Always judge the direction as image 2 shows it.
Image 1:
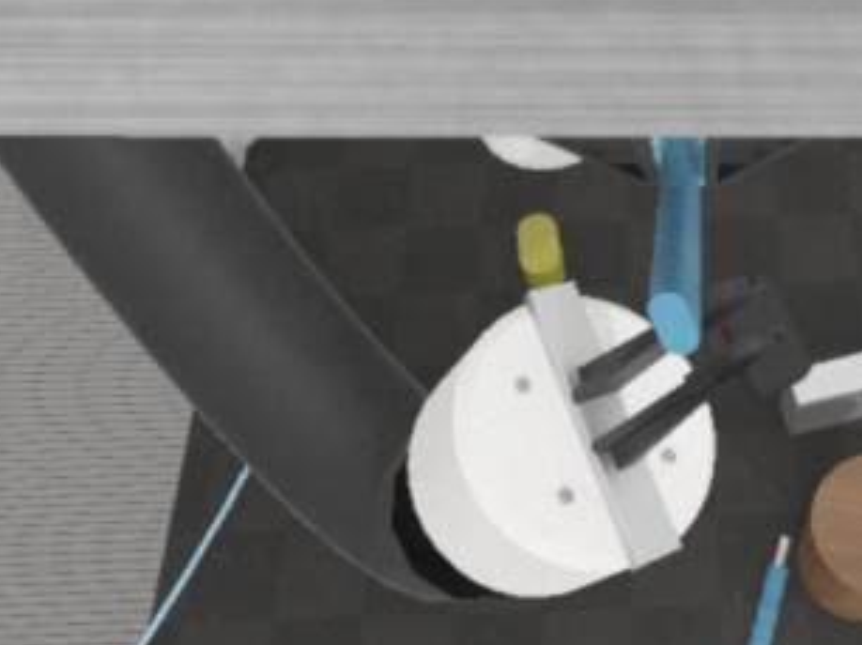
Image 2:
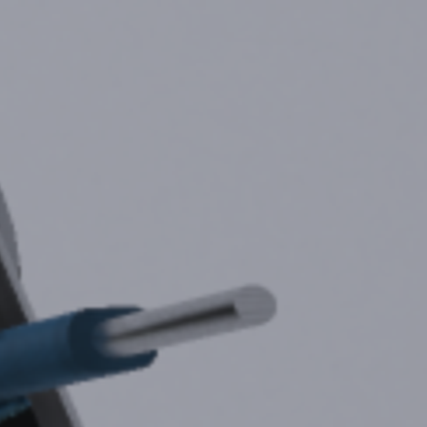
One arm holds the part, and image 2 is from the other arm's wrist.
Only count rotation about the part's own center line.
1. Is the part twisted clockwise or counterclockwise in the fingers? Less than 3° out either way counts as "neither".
clockwise
